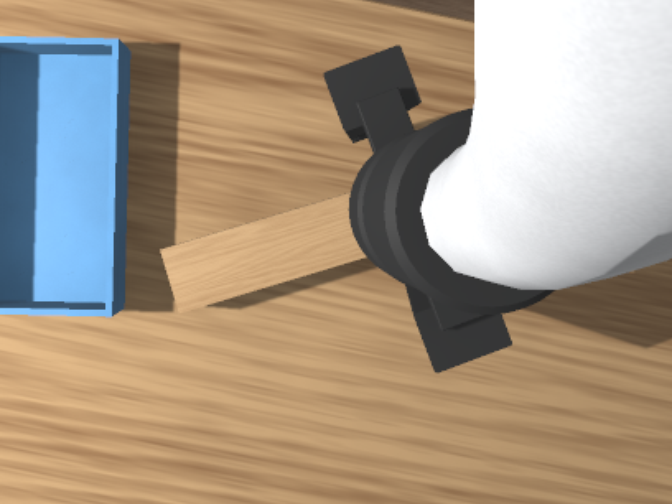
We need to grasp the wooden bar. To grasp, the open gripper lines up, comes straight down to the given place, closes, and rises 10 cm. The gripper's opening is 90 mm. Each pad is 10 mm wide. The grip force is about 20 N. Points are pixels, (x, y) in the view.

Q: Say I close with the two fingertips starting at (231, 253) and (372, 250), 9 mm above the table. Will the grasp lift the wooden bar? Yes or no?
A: No
